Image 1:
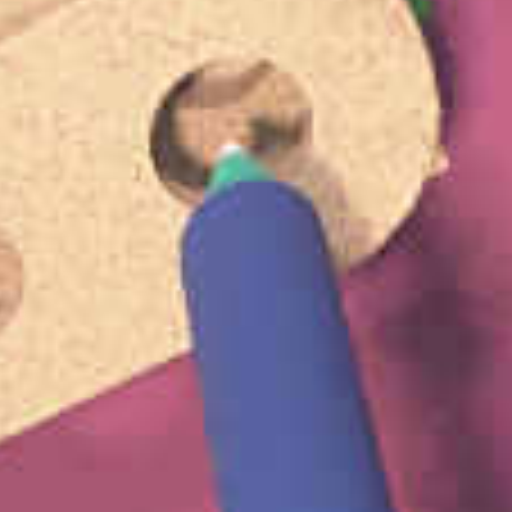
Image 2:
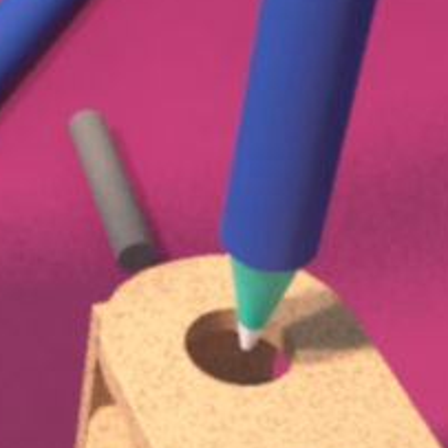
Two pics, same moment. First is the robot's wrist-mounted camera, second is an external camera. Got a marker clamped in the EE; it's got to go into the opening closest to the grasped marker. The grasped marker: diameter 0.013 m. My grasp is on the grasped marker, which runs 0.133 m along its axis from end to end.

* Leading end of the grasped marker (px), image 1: (230, 147)
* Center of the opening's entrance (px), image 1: (231, 137)
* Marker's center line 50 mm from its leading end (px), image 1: (289, 437)
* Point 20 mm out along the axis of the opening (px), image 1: (254, 241)
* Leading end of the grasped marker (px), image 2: (246, 346)
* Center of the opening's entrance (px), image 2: (240, 346)
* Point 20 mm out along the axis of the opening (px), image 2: (262, 234)
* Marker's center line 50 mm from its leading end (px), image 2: (310, 39)
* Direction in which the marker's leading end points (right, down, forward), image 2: [-0.12, 0.71, 0.70]
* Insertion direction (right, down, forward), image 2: [-0.12, 0.71, 0.69]
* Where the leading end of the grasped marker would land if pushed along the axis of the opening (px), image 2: (246, 347)
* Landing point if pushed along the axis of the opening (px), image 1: (230, 146)
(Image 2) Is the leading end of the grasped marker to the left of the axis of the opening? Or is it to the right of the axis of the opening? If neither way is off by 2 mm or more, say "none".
none
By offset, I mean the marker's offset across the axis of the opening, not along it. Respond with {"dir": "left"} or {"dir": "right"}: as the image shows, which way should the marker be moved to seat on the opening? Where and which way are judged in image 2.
{"dir": "left"}
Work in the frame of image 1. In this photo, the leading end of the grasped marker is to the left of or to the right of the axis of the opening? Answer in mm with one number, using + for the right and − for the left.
-0.2
